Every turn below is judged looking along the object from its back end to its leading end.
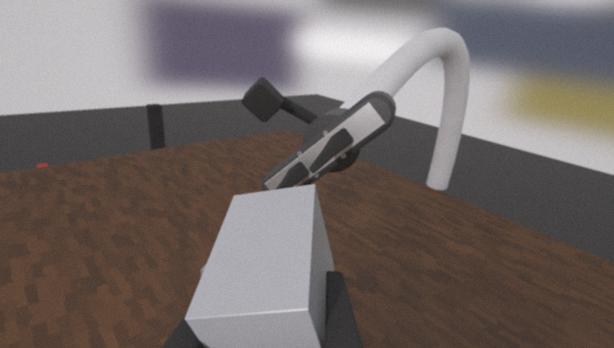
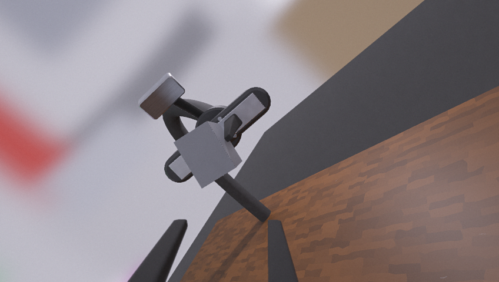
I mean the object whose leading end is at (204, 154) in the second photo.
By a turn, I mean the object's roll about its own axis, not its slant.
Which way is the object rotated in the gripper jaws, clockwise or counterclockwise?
counterclockwise
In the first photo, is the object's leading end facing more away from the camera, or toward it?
away
